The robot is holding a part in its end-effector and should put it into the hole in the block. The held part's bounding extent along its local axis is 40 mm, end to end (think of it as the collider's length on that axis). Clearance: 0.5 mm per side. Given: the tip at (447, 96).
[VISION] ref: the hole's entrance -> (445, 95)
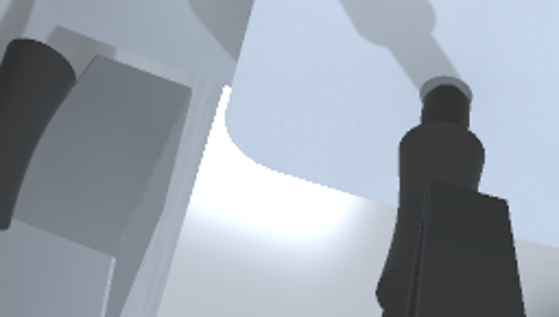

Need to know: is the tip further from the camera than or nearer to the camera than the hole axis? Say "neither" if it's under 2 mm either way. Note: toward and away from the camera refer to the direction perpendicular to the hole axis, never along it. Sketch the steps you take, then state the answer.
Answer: Tip at (447, 96), hole at (445, 95)
Gap along the axis ≈ 0.3 mm
Pushed straight in, it lands at (447, 95)
Its miss has a component of 0.8 px nearer to the camera
Scale that way ≈ 4.99 px/mm
Offset = 0.8 / 4.99 = 0.2 mm
=> neither

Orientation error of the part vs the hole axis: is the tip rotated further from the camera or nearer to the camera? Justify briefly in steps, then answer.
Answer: Tip at (447, 96)
10 mm back along its center line: (443, 138)
If it were straight, that would be at (443, 143)
The difference has a component of 4.8 px nearer to the camera
At about 5.05 px/mm, that's 4.8 / 5.05 = 1.0 mm
Its rear end leans asin(1.0 / 10) = 6° that way, so its tip points further from the camera
=> Further

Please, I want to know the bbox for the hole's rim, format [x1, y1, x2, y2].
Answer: [419, 75, 472, 115]

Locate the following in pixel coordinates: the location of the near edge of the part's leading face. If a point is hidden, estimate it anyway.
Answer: (448, 83)

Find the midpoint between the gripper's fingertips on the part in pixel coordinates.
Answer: (448, 233)

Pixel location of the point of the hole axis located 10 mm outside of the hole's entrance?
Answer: (441, 142)

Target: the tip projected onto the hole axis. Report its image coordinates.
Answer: (445, 97)
